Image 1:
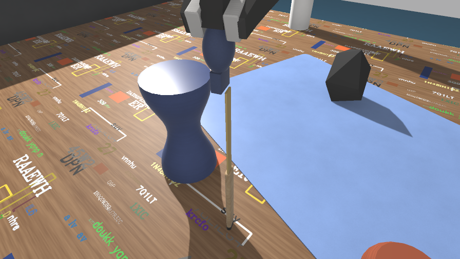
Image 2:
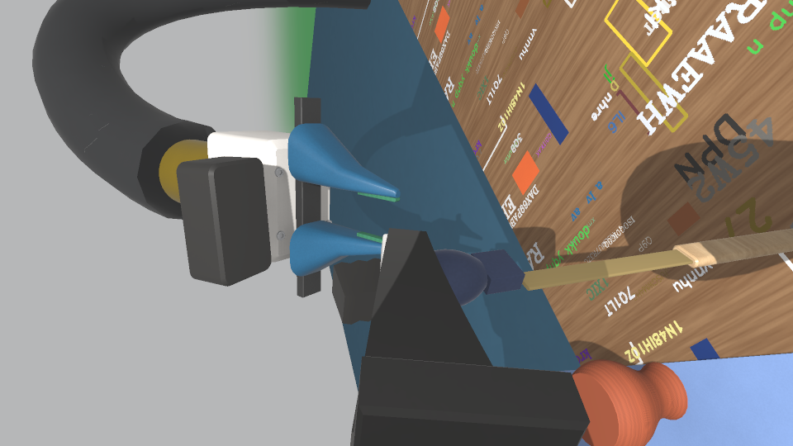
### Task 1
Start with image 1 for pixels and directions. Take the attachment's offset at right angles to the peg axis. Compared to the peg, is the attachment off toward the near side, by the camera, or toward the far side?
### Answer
Toward the near side, 1.7 mm.
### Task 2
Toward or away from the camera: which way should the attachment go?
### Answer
Away from the camera
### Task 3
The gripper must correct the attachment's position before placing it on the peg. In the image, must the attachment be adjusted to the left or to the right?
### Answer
To the right
